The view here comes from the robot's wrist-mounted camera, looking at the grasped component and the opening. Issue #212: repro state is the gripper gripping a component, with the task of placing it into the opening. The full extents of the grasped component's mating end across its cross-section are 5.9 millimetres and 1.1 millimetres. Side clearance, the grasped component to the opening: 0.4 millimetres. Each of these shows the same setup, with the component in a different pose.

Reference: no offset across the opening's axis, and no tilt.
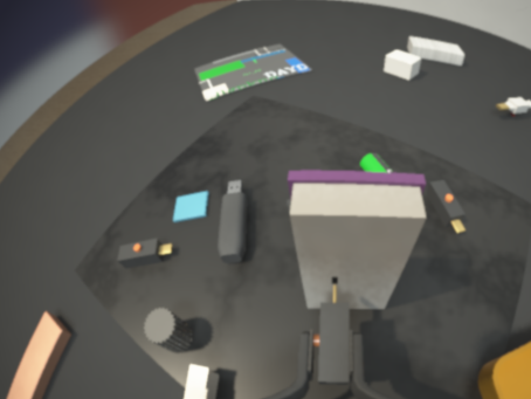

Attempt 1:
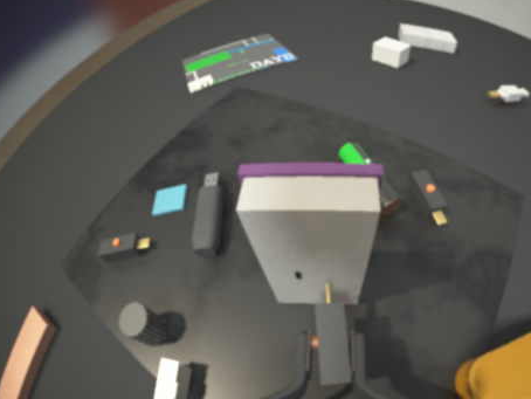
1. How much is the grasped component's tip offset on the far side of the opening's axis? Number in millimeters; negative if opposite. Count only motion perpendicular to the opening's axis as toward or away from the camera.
+1
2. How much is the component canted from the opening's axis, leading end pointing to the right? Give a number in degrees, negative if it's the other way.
-6
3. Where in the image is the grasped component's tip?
(327, 286)

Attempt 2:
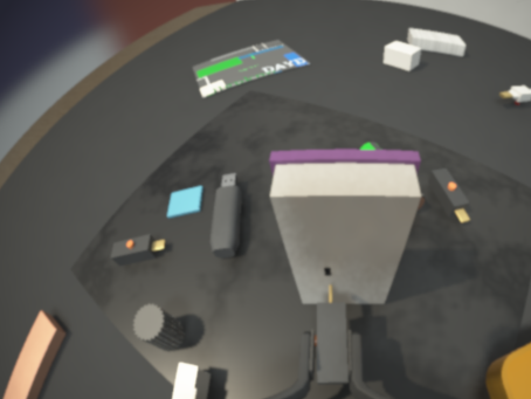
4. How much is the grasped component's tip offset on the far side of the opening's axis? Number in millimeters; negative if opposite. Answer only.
+8
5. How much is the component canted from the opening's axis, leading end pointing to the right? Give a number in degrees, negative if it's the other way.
-2
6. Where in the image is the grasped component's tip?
(330, 287)

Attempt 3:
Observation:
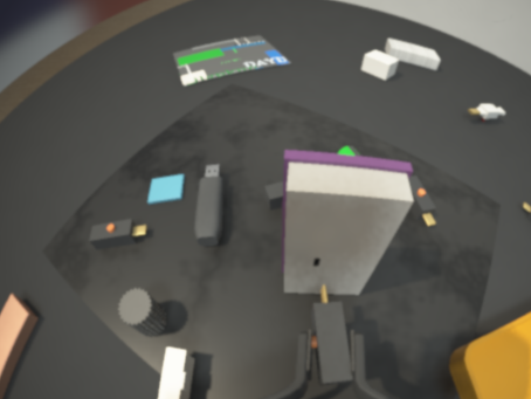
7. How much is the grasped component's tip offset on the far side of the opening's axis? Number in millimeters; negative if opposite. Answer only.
0
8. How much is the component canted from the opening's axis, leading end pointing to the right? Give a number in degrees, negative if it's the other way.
-6
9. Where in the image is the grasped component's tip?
(323, 287)

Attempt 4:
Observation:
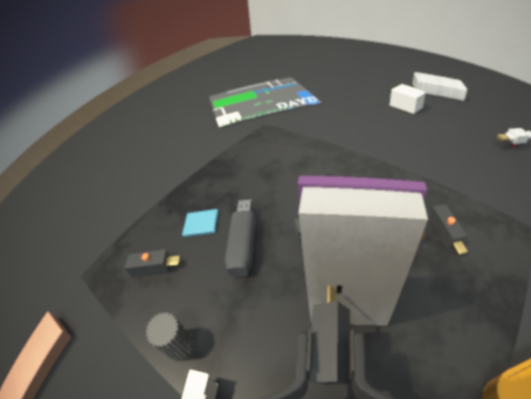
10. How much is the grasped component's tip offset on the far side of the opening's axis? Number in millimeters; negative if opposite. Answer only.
-3
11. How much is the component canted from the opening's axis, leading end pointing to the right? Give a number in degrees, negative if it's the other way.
-2
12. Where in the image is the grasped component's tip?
(332, 288)

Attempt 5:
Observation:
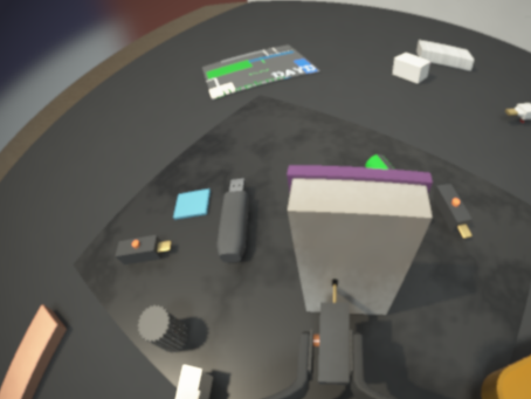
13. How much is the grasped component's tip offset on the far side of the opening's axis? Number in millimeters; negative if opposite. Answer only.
+4
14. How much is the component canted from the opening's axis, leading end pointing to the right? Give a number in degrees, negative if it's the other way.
-2
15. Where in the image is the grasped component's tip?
(334, 288)

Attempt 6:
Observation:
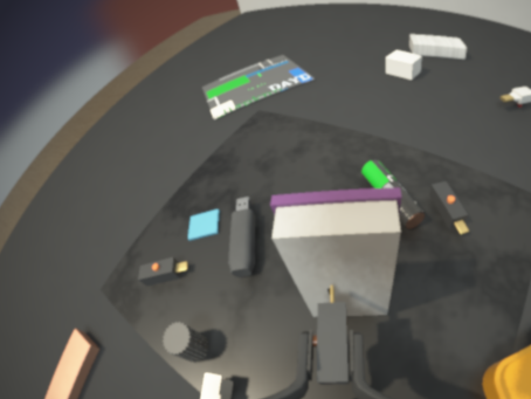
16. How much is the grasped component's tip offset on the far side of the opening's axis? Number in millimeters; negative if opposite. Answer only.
-8
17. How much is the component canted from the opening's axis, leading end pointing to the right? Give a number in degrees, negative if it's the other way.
-2
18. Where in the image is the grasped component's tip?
(332, 288)

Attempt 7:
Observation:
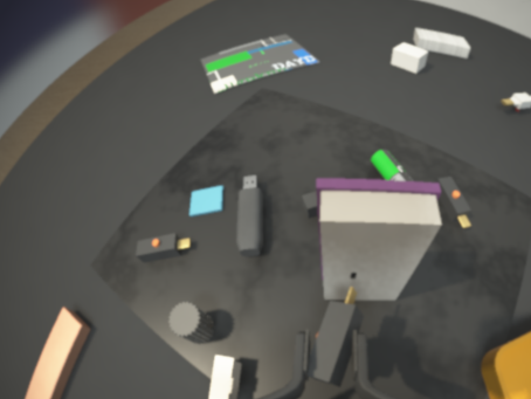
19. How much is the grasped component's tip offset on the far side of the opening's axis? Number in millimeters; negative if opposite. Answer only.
-9
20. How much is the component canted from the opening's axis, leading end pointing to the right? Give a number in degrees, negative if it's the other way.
+18
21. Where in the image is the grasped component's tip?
(353, 289)
